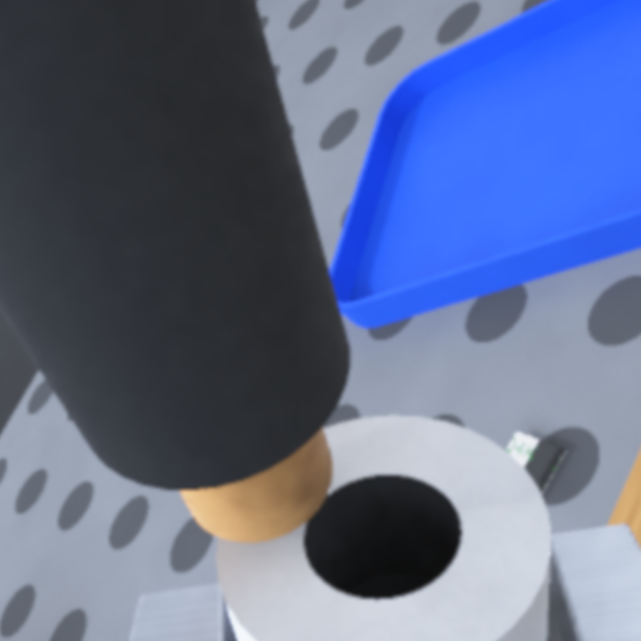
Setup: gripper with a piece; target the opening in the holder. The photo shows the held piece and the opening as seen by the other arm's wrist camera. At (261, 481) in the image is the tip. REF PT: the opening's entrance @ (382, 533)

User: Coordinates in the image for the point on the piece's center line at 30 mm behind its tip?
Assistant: (118, 159)

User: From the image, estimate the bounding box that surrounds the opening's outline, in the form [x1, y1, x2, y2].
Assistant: [303, 474, 462, 599]

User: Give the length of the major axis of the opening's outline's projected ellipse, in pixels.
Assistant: 159 px

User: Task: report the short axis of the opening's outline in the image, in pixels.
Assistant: 124 px

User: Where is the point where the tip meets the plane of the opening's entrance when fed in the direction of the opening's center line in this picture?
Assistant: (264, 491)

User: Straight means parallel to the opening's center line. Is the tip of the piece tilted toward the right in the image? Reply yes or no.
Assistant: yes

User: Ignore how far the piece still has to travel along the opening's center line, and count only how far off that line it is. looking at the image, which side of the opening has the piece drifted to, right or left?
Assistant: left

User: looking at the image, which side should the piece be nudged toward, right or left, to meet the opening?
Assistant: right

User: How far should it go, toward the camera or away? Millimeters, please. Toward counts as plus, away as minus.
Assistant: +6.4 mm

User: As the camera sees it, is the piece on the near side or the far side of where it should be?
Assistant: the far side

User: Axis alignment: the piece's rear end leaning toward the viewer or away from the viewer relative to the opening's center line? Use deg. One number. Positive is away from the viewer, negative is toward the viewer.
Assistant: -7
